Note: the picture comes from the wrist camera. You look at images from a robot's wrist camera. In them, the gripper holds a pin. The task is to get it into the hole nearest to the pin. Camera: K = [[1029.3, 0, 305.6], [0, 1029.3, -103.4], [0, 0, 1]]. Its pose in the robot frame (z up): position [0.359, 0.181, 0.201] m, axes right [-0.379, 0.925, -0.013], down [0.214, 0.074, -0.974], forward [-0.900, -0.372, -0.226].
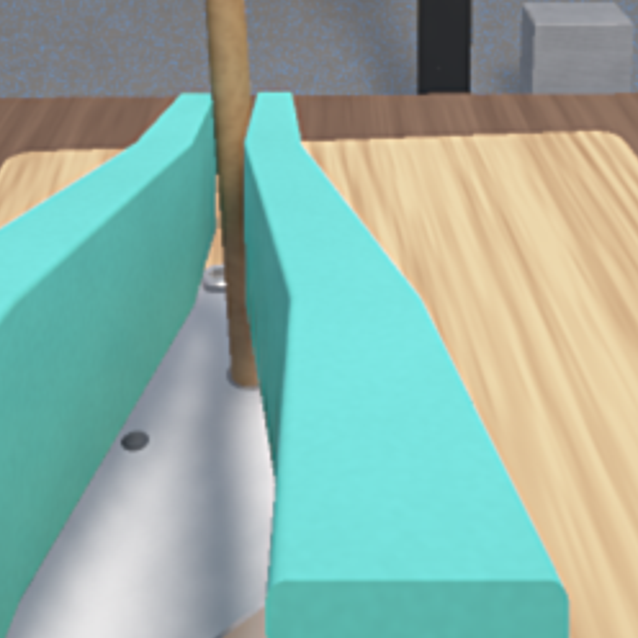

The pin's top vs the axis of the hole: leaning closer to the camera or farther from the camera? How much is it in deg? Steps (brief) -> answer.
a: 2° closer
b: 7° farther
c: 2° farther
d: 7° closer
Tip at [250, 380]
50 mm back along its center line: [229, 67]
If it were straight, that would be at [242, 81]
The difference has a component of 16.8 px farther from the camera
At about 2.65 px/mm, that's 16.8 / 2.65 = 6.3 mm
Its top leans asin(6.3 / 50) = 7° that way, so its tip points closer to the camera
So: b

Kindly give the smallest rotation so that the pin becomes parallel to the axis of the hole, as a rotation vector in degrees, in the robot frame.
[-5, 6, 0]

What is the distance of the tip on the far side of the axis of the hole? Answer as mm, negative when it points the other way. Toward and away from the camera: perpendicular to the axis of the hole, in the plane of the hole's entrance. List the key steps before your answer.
Tip at [250, 380], hole at [251, 373]
Gap along the axis ≈ 1.5 mm
Pushed straight in, it lands at [251, 388]
Its miss has a component of 15.5 px closer to the camera
Scale that way ≈ 4.32 px/mm
Offset = 15.5 / 4.32 = 3.6 mm
So: -3.6

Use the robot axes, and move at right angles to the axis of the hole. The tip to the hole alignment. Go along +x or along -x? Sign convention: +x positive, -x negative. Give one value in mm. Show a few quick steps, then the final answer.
Move right ≈ 0.2 mm, along [-0.44, 0.90, 0.00]
Move farther from the camera ≈ 3.6 mm, along [-0.90, -0.44, 0.00]
x: 0.2 × -0.44 + 3.6 × -0.9 = -3.3 mm
So: -3.3

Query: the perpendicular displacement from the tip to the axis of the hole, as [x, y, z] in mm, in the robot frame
[-3.3, -1.4, 0.0]
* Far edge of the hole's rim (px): [251, 356]
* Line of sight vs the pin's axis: 59°
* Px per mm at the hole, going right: 6.3
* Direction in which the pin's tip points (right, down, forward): [0.06, 0.99, 0.10]
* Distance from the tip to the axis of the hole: 3.6 mm
